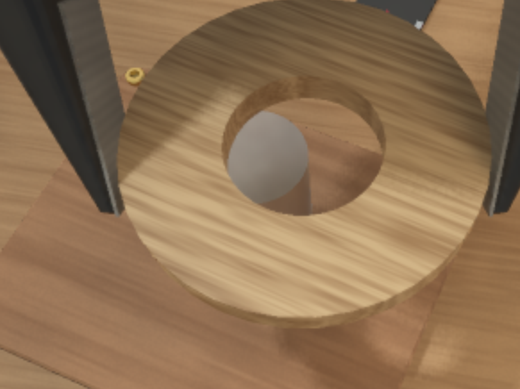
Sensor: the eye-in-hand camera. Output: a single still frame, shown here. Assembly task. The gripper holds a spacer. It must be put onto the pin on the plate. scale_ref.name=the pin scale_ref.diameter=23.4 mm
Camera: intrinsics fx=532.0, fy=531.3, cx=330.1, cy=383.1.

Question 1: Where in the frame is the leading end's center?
(305, 162)
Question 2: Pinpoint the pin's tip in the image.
(252, 155)
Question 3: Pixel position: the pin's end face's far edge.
(246, 110)
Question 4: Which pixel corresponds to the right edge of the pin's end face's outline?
(307, 148)
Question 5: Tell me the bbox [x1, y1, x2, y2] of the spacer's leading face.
[129, 22, 483, 328]
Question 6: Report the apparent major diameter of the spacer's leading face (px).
355
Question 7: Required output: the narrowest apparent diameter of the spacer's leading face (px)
304
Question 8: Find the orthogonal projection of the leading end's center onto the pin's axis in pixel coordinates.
(238, 84)
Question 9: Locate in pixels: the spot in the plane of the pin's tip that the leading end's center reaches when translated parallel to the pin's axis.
(309, 224)
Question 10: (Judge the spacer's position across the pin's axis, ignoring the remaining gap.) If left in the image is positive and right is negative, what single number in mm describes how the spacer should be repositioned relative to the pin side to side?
+9.5 mm
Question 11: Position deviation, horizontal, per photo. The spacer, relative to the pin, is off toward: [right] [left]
Right
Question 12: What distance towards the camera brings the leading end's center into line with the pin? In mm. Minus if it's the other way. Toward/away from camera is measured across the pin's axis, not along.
-17.9
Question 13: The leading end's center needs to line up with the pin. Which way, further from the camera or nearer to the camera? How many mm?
17.9 mm further
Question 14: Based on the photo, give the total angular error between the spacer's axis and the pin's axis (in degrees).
1
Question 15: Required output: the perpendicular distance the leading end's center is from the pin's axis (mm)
20.3
